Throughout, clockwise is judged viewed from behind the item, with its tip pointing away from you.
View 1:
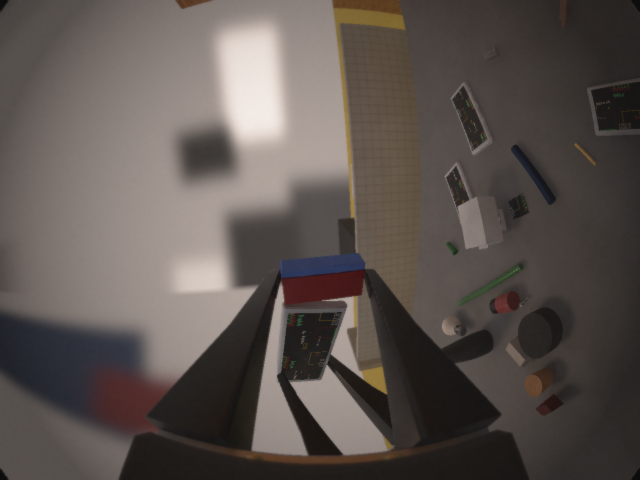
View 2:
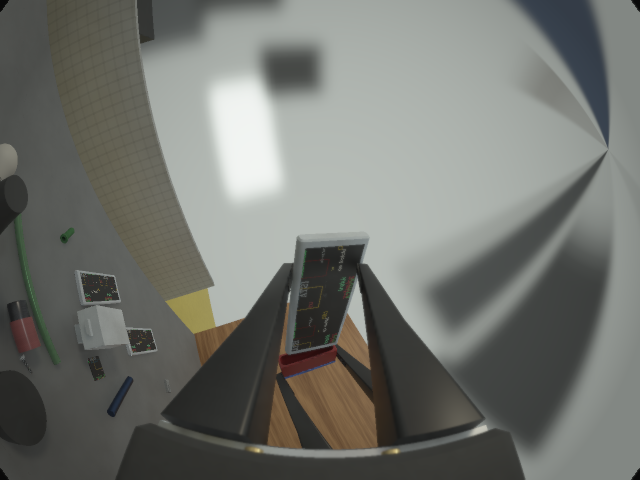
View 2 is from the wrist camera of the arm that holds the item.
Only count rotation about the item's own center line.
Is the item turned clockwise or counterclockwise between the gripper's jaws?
Counterclockwise
